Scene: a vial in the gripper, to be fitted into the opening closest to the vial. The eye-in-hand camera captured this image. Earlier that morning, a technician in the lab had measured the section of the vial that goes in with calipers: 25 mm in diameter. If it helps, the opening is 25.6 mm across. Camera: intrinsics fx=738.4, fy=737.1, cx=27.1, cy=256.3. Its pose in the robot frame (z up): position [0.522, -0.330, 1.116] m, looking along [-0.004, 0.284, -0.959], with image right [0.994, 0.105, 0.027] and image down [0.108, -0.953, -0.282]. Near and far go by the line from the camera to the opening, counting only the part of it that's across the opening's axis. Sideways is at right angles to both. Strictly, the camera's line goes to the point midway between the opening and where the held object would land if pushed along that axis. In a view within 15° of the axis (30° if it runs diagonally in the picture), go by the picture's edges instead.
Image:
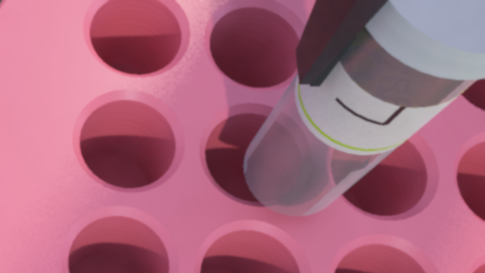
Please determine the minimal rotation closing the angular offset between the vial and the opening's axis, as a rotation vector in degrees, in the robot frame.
[-3, 3, 0]
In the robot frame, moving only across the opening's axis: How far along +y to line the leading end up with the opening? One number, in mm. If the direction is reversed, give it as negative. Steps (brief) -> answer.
Move right ≈ -9.9 mm, along [0.82, -0.58, 0.00]
Move farther from the camera ≈ -0.8 mm, along [0.58, 0.82, 0.00]
y: -9.9 × -0.58 + -0.8 × 0.82 = 5.1 mm
=> 5.1
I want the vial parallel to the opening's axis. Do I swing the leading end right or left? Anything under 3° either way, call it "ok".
ok
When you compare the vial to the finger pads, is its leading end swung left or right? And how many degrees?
0°
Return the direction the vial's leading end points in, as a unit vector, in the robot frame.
[0.06, 0.05, -1.00]
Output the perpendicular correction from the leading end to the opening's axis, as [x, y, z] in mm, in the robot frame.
[-8.5, 5.1, 0.0]
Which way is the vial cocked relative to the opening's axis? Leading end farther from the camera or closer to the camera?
farther
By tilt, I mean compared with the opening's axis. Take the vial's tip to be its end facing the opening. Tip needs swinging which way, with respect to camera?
Toward the camera.
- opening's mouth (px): x=255, y=153
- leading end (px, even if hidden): x=292, y=170
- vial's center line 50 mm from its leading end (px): x=374, y=77
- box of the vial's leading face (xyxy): [247, 129, 336, 212]
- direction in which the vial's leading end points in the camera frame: [0.04, 0.24, 0.97]
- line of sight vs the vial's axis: 27°
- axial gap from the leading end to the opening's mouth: 3.1 mm
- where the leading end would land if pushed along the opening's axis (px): x=287, y=175
